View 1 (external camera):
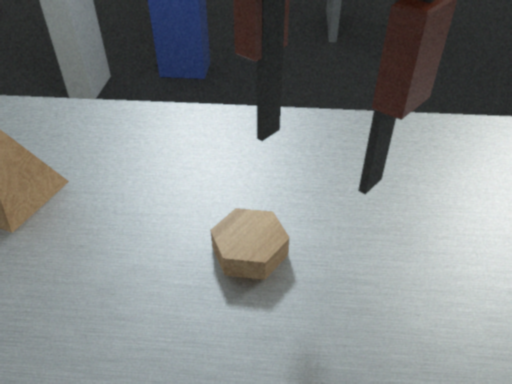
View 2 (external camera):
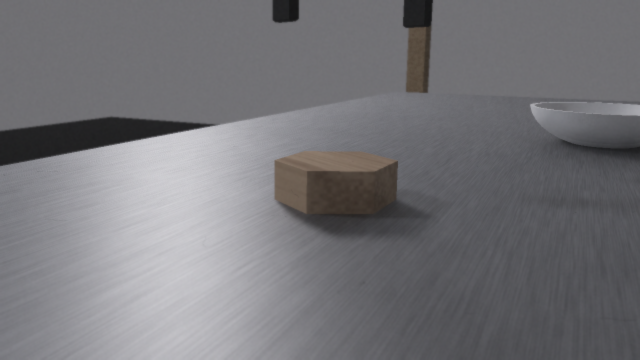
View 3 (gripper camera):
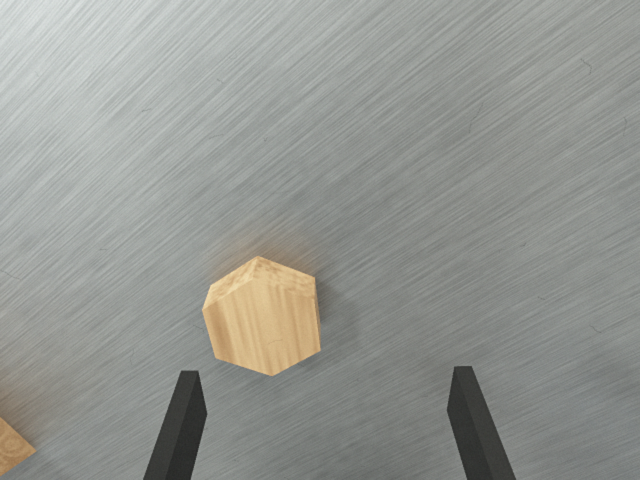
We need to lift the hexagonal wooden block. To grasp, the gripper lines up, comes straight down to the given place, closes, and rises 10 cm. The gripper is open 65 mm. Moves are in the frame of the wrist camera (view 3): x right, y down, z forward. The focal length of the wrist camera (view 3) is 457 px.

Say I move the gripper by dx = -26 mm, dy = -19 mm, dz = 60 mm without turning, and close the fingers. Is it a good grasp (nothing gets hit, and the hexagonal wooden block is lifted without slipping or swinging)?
Yes.

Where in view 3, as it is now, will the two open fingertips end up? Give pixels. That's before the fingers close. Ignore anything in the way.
[177, 292] and [341, 289]

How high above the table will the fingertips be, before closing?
10 mm

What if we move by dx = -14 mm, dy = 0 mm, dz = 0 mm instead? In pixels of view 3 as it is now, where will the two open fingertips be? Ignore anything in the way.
[150, 390] and [395, 386]

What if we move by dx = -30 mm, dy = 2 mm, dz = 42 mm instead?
[150, 356] and [332, 353]

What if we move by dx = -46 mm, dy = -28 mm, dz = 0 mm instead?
[30, 283] and [274, 279]
